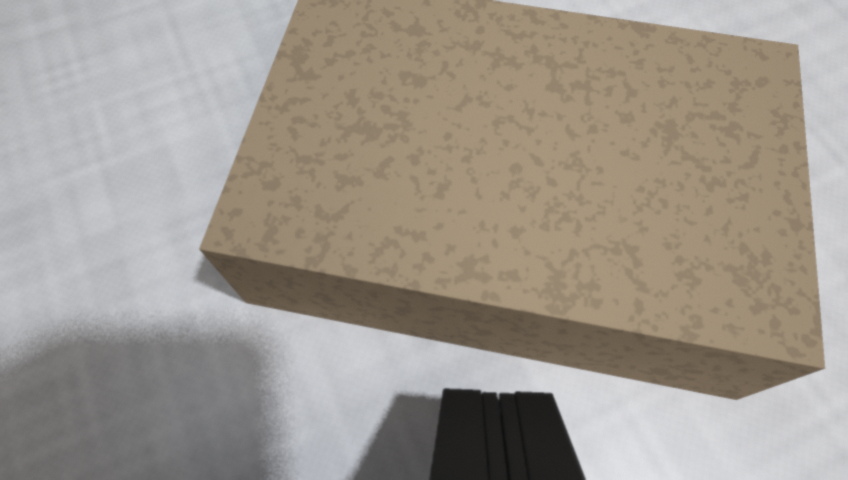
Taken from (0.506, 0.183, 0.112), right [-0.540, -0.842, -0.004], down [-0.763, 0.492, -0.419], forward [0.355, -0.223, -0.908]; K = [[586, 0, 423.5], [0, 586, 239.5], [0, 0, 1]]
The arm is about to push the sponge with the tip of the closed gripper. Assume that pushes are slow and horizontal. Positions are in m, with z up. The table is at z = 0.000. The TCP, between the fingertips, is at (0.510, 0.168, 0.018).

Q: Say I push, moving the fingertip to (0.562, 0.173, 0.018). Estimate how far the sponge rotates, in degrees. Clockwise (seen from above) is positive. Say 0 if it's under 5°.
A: 22
